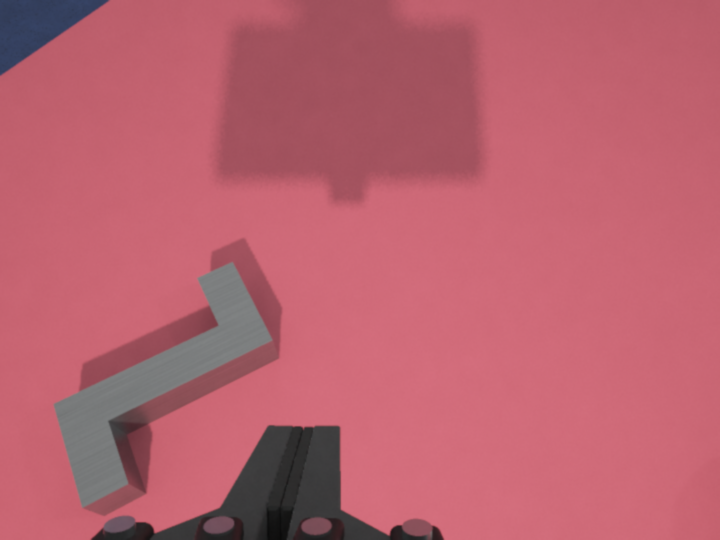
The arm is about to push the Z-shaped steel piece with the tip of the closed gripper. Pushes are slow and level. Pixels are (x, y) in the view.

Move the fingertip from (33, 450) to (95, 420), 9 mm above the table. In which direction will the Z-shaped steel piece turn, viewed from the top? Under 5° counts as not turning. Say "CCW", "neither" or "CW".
neither
